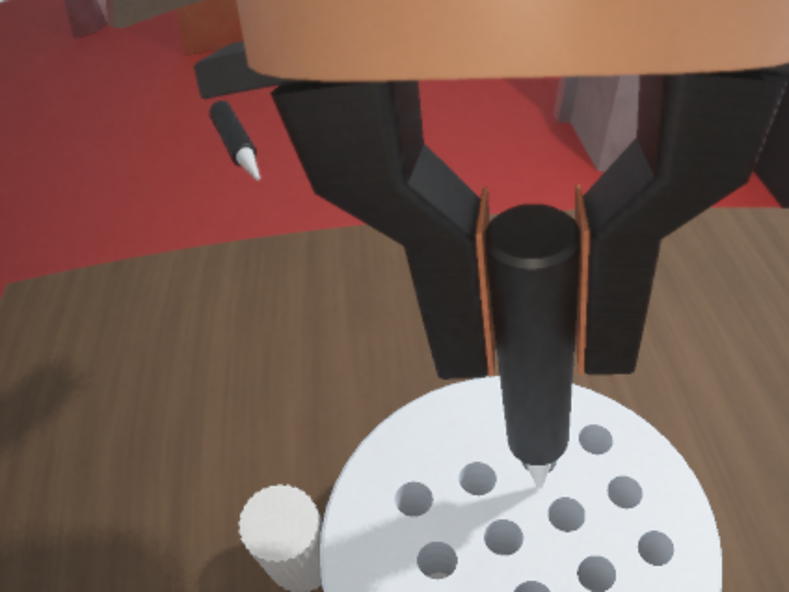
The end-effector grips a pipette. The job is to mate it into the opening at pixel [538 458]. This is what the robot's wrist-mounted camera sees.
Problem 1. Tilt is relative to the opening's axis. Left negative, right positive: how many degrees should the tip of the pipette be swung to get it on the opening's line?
-7°

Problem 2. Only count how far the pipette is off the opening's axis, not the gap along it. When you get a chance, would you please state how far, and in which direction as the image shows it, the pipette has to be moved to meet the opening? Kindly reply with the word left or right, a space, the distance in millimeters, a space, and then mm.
left 2.4 mm

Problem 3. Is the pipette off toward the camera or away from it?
toward

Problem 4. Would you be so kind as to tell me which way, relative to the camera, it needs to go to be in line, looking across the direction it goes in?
Away from the camera

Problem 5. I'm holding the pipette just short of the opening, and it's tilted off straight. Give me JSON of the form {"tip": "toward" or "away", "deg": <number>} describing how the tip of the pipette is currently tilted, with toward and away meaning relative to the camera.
{"tip": "away", "deg": 4}
